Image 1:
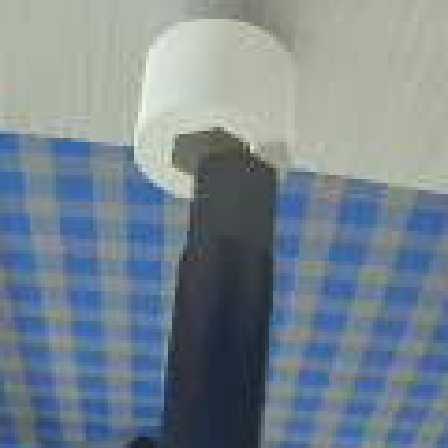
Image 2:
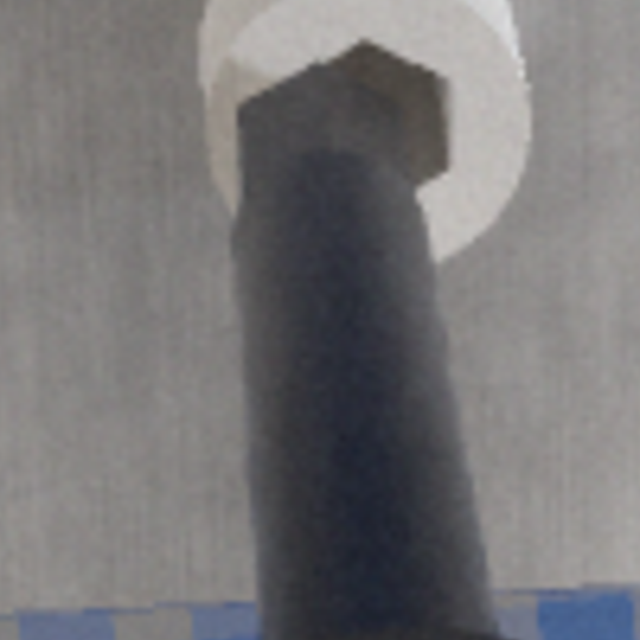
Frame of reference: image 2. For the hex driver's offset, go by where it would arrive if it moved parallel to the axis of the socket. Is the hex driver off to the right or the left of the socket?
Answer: It's off to the left.
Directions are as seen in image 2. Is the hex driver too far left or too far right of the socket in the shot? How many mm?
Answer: Left, 2.2 mm
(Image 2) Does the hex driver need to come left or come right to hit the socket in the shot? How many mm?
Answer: Right, 2.2 mm
